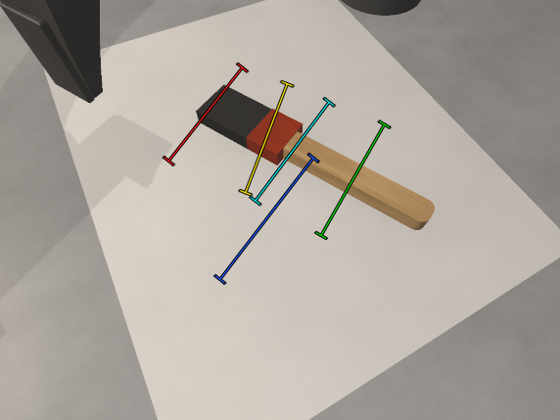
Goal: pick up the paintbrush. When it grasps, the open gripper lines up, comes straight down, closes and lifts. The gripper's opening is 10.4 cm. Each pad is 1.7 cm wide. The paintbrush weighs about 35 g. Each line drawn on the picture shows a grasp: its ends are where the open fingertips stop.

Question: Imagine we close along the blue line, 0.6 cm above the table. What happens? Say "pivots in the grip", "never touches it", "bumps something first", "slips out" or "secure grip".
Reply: bumps something first
